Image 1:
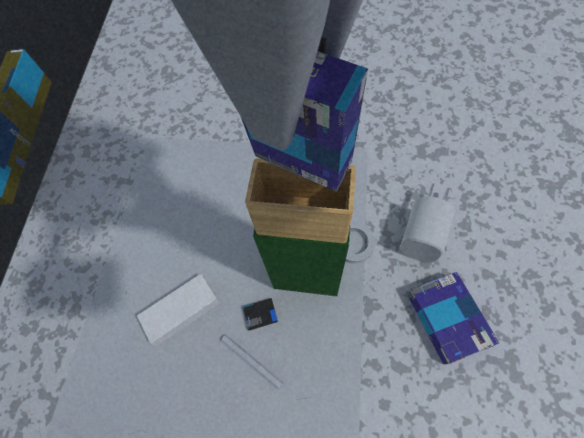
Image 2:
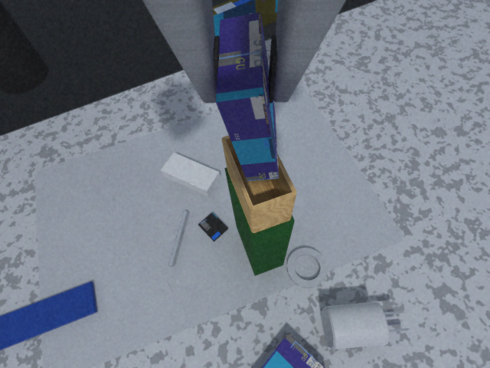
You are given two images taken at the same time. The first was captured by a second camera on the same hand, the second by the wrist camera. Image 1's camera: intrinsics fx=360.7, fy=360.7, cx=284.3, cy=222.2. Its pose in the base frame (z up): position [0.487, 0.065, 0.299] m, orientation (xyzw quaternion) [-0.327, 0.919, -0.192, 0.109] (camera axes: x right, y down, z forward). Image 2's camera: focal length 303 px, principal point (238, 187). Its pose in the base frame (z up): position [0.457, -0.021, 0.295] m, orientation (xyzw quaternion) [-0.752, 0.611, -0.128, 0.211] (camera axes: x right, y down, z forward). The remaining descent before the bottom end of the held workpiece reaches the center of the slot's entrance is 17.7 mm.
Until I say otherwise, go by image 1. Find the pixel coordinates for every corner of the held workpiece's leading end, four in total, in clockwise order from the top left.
(272, 130), (350, 162), (336, 190), (256, 156)

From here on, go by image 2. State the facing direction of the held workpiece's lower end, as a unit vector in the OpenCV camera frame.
[0.20, 0.43, 0.88]

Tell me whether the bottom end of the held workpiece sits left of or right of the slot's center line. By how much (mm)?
2.7 mm right

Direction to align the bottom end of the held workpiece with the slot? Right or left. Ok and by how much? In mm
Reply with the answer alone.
2.7 mm left

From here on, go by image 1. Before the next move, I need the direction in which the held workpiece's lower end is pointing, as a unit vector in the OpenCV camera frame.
[0.10, 0.29, 0.95]

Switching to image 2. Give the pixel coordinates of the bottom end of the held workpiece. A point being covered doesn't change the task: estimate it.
(261, 145)

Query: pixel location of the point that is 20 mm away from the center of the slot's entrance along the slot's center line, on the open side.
(256, 142)

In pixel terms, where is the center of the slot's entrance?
(257, 164)

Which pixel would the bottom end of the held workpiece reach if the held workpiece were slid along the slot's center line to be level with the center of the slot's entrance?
(261, 164)

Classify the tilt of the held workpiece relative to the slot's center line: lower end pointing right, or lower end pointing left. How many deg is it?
8° right

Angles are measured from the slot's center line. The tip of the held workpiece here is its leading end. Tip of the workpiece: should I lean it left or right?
Left.

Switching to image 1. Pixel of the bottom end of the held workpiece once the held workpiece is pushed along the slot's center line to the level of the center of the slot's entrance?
(304, 180)

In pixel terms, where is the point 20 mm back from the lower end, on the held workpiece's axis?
(300, 135)

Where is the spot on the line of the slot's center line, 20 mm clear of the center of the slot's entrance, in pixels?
(299, 160)

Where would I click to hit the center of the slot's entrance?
(301, 184)

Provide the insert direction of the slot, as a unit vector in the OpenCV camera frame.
[0.08, 0.42, 0.90]

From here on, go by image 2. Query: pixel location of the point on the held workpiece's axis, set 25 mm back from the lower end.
(254, 114)

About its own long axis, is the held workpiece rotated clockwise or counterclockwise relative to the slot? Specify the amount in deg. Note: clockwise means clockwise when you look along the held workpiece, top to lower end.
20° clockwise

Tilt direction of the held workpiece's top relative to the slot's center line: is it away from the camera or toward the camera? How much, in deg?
3° toward

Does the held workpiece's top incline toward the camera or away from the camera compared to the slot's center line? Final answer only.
toward

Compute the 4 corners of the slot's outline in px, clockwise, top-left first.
(225, 139), (260, 128), (292, 191), (253, 205)

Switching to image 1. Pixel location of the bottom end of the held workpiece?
(303, 159)

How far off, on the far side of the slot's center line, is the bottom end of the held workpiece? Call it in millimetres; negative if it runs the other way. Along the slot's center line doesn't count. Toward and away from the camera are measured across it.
2.2

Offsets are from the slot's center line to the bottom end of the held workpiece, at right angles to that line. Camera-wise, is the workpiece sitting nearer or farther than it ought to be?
farther
